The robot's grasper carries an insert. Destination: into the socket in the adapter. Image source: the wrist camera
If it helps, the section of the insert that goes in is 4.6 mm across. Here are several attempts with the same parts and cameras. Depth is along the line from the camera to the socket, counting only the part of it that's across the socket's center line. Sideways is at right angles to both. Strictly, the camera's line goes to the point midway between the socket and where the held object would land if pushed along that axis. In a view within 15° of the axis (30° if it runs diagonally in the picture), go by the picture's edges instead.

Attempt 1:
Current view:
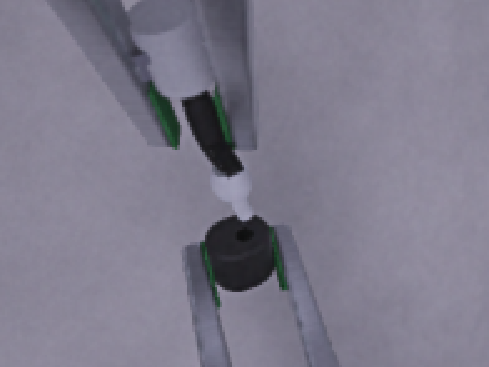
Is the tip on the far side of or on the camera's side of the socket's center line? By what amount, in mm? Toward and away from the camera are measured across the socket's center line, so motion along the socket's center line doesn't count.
0.2 mm to the far side
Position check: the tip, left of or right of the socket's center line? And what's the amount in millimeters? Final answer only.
1.2 mm right
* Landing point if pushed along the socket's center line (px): (248, 232)

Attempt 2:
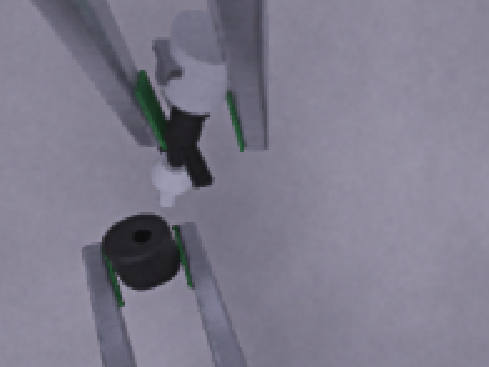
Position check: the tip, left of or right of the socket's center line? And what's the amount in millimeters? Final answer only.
9.2 mm right
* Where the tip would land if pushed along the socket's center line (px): (176, 227)

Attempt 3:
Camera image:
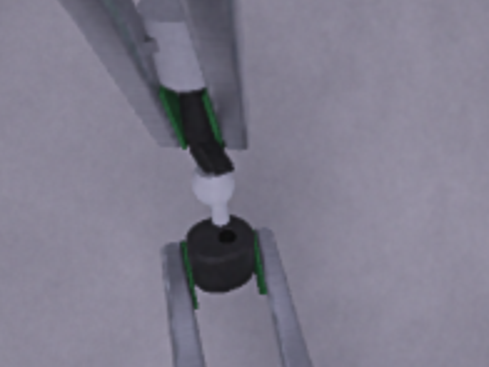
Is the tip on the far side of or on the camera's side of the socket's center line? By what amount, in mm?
0.6 mm to the far side
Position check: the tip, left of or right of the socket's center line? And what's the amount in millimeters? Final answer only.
1.3 mm left
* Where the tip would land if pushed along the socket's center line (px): (222, 234)

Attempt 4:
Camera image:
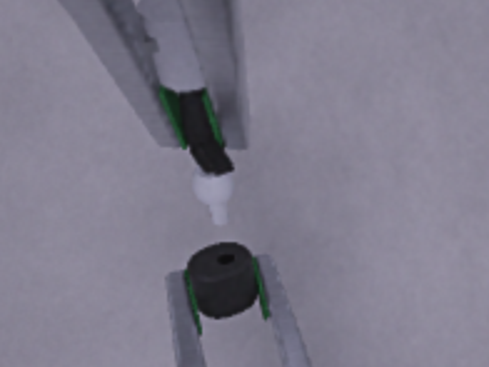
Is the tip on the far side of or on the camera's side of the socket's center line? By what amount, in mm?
2.9 mm to the camera's side
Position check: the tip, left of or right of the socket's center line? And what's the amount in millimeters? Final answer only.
0.8 mm right
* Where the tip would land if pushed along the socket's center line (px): (229, 264)

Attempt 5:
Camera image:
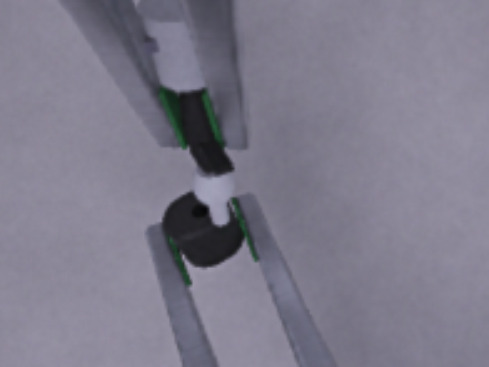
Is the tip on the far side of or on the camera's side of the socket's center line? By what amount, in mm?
6.7 mm to the camera's side
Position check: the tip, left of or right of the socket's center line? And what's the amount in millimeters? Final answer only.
3.4 mm right
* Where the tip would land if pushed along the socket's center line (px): (221, 220)

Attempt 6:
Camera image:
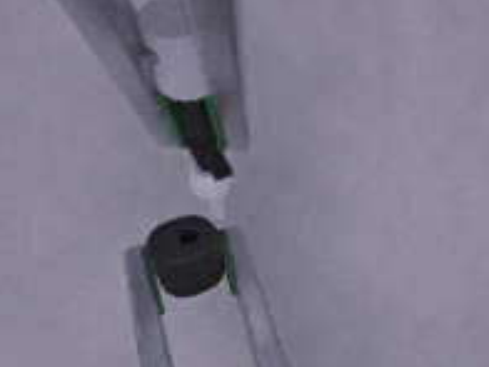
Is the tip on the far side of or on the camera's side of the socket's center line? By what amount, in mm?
4.0 mm to the far side
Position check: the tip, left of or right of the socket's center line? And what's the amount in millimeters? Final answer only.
8.8 mm right
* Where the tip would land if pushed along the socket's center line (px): (219, 218)

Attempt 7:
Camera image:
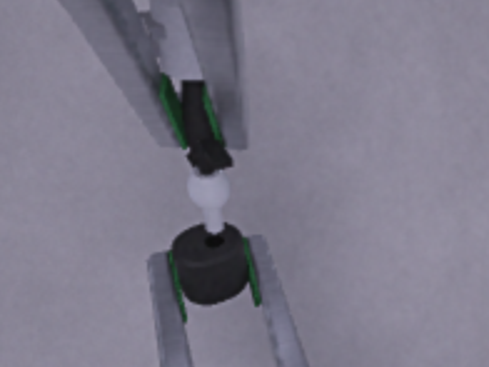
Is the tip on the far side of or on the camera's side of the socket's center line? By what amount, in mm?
2.3 mm to the far side
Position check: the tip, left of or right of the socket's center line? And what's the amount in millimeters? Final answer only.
0.8 mm right
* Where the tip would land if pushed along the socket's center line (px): (216, 234)

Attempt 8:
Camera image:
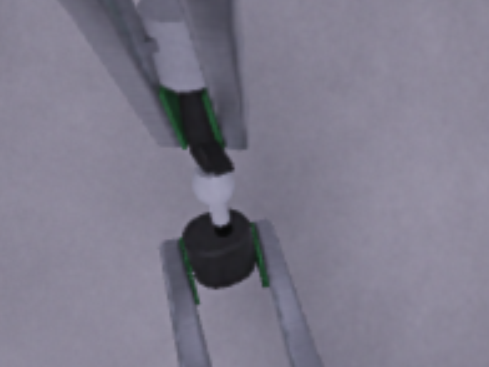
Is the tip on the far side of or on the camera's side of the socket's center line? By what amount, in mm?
0.0 mm
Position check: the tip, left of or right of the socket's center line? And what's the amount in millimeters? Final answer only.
0.0 mm
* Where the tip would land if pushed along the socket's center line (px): (223, 229)
